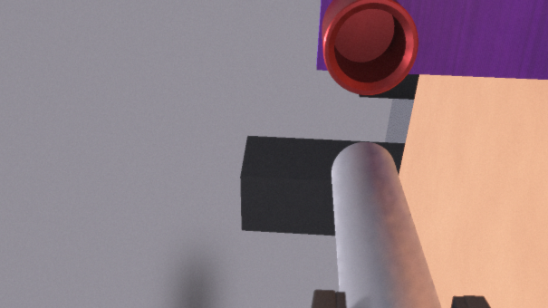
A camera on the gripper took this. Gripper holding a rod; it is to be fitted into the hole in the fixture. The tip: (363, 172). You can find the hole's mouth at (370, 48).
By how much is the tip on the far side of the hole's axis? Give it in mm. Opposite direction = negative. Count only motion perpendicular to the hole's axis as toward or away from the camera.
34

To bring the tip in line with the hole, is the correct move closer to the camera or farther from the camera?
closer

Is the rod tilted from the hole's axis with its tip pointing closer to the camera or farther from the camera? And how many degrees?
0°

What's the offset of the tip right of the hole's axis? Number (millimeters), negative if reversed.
-11

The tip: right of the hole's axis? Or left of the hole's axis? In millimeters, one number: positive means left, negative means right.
11
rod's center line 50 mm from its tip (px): (378, 251)
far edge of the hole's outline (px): (379, 82)
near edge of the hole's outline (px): (361, 11)
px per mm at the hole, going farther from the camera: 3.6

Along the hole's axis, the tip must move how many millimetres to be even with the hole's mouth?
Unclear from nearly end-on: roughly 0 to 19 mm. A side view would help.
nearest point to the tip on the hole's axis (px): (371, 50)
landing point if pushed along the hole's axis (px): (362, 168)
